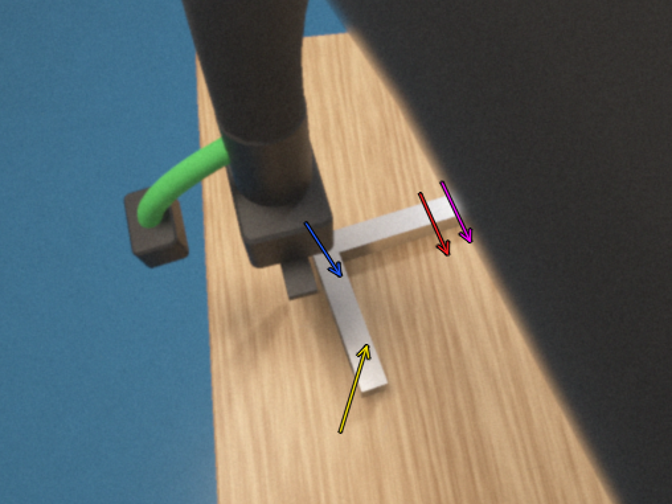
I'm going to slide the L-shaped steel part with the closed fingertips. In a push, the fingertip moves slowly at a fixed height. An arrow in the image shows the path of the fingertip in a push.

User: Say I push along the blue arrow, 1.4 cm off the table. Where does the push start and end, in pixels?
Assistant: From [306, 223] to [339, 274]

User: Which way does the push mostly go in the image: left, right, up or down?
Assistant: down

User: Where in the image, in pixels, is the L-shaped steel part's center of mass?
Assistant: [382, 264]

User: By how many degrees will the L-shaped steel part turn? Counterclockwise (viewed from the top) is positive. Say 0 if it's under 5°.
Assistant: 18
